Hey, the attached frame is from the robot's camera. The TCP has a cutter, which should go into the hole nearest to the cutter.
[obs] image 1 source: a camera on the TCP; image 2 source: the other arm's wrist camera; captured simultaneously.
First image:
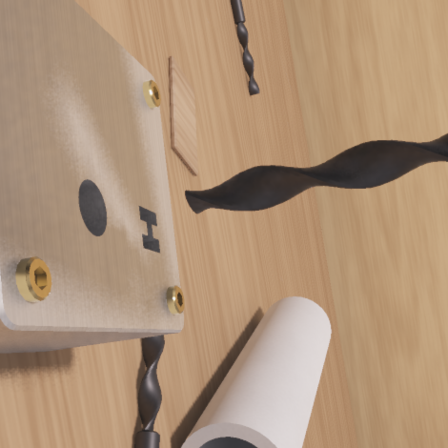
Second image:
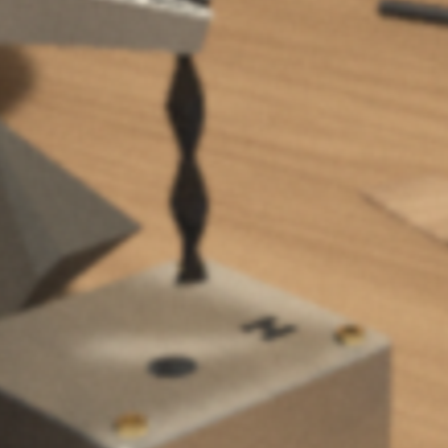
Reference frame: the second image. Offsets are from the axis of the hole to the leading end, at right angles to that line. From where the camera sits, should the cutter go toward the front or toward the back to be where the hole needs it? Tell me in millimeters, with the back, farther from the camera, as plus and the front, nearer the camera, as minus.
-1 mm
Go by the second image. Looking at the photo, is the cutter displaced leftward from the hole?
No
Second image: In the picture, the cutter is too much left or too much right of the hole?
Too much right
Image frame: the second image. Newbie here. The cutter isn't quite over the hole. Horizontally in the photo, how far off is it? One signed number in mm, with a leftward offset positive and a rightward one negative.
-3 mm
